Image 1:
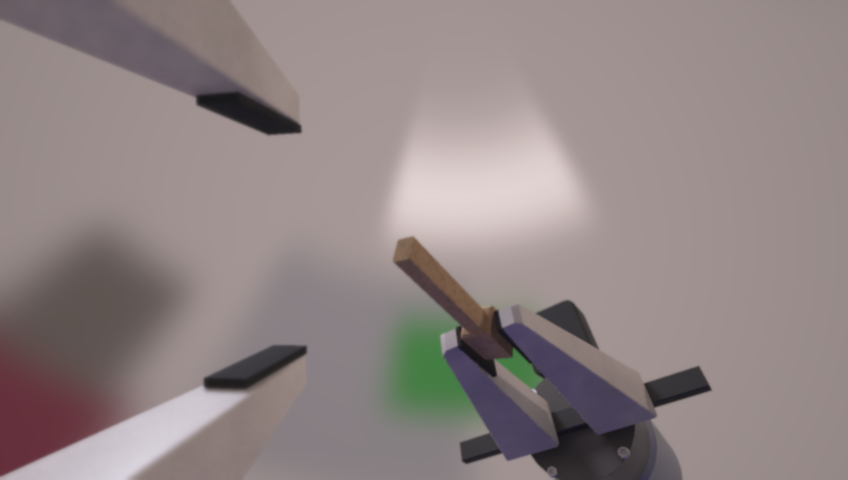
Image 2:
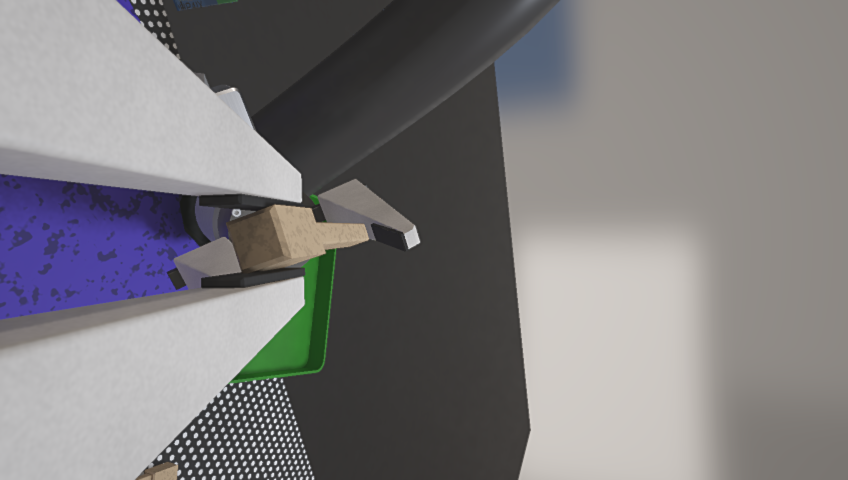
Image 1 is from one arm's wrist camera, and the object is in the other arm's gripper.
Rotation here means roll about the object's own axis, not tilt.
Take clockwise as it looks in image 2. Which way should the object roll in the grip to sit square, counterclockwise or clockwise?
clockwise
